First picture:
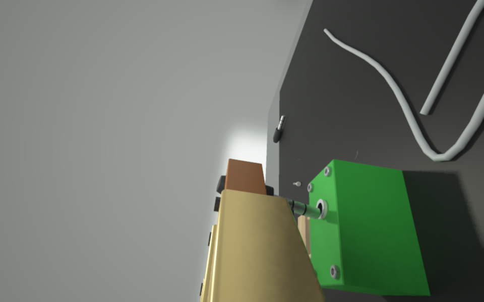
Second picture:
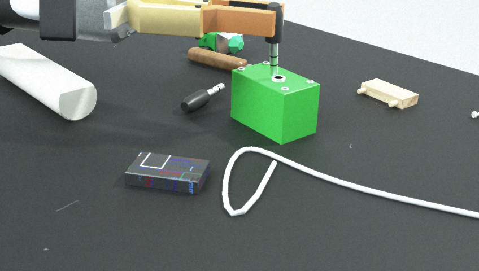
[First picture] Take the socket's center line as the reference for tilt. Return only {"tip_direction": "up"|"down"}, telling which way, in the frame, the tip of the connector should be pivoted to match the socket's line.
{"tip_direction": "up"}
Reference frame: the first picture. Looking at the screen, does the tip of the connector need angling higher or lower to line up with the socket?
Higher
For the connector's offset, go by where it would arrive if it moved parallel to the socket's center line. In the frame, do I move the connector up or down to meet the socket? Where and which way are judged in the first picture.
up
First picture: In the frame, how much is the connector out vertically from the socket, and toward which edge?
3.0 mm, toward the bottom edge
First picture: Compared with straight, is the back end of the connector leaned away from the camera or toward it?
Toward the camera
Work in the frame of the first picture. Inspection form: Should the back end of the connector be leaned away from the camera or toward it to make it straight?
The back end should be leaned 6° away from the camera.
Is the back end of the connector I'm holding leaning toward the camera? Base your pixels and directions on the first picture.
Yes.
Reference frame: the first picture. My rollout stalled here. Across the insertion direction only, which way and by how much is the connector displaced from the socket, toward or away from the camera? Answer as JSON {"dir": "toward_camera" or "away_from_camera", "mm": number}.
{"dir": "toward_camera", "mm": 2.9}
